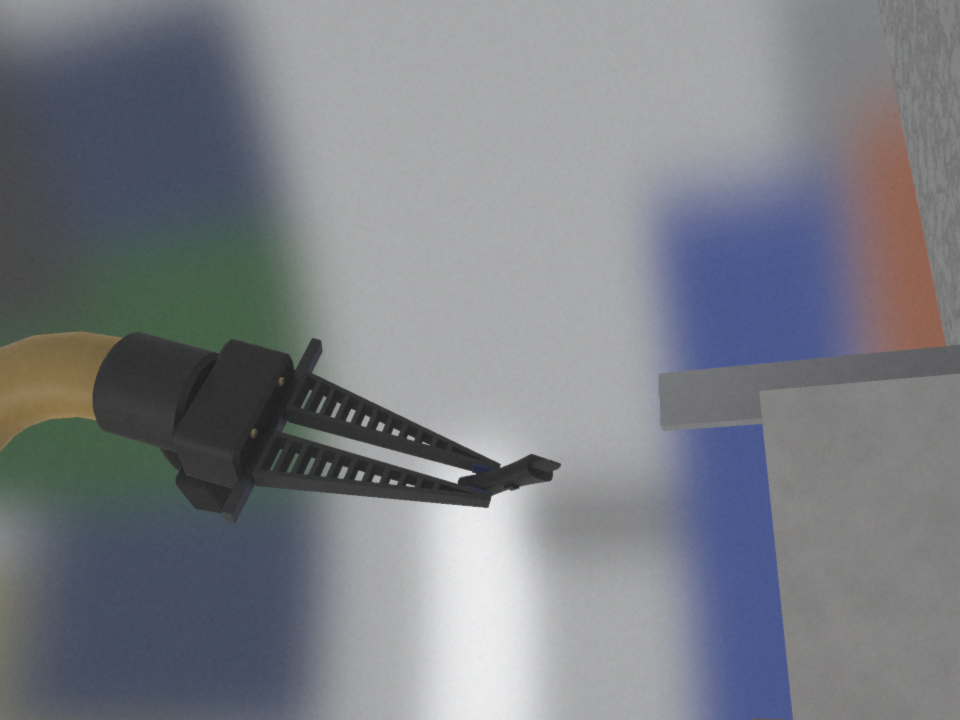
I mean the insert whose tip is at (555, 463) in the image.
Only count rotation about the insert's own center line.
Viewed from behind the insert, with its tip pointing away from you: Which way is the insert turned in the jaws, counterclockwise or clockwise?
clockwise
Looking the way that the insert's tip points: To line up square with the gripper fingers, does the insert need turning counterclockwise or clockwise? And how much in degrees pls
19° counterclockwise
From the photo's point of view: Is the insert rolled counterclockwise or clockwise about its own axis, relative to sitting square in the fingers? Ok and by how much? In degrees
19° counterclockwise
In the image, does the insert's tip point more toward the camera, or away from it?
toward
